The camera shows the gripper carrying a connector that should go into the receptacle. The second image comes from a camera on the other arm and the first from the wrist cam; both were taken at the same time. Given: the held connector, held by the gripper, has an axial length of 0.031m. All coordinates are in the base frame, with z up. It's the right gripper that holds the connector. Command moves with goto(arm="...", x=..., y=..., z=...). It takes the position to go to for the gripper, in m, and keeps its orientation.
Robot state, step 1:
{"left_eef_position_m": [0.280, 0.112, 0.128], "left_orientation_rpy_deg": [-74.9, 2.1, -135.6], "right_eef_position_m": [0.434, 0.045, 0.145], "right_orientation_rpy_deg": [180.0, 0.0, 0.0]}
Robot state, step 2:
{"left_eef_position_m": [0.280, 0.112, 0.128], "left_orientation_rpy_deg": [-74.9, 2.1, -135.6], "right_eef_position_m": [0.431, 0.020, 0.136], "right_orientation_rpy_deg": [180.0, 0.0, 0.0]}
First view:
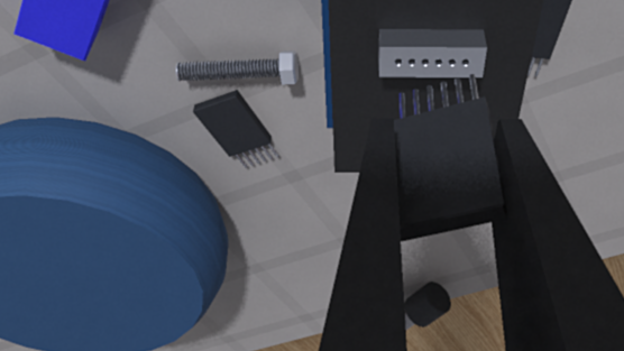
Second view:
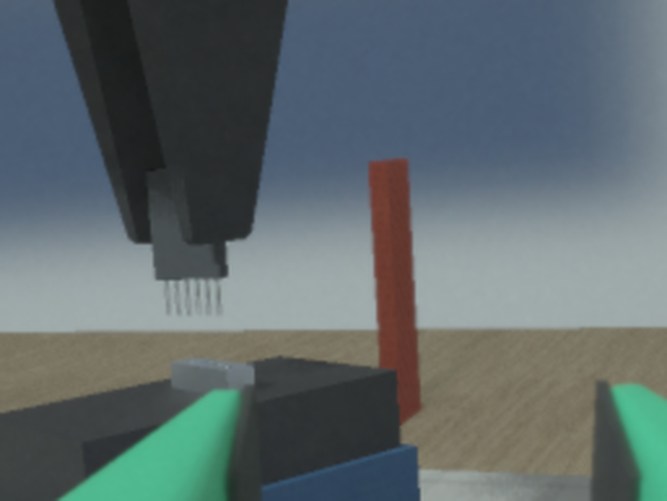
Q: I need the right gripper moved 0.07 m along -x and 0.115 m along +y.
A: goto(arm="right", x=0.361, y=0.135, z=0.136)

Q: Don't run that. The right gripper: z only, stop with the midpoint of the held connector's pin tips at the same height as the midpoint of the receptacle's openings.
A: goto(arm="right", x=0.431, y=0.020, z=0.125)
